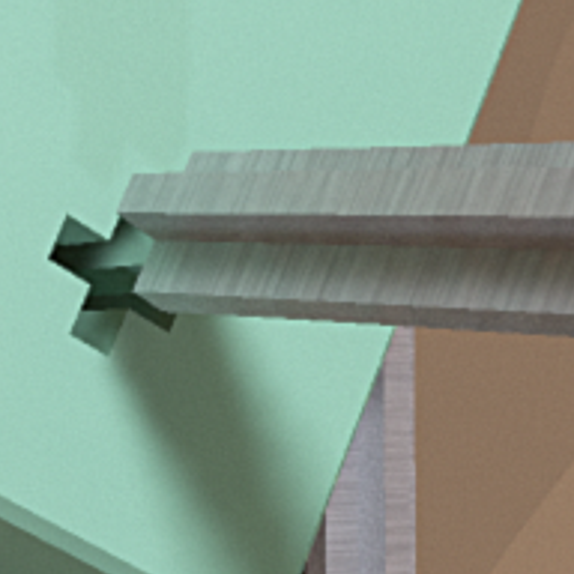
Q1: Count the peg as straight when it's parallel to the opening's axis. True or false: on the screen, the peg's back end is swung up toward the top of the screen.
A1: False

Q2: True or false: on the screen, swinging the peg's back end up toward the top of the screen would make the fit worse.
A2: False

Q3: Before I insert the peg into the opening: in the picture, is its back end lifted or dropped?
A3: Dropped

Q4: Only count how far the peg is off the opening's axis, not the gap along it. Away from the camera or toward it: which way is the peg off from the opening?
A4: away

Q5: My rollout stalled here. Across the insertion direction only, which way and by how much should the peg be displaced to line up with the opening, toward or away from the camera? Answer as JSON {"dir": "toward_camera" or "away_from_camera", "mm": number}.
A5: {"dir": "toward_camera", "mm": 1.1}

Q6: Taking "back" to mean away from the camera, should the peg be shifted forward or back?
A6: forward

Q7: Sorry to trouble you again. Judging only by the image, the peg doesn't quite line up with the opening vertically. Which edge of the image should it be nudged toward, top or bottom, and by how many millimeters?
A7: Bottom, 3.2 mm

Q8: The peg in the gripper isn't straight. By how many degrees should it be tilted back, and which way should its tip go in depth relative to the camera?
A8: 6°, tip away from the camera

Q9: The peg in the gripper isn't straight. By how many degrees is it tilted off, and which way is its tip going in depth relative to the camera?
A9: 6°, tip toward the camera
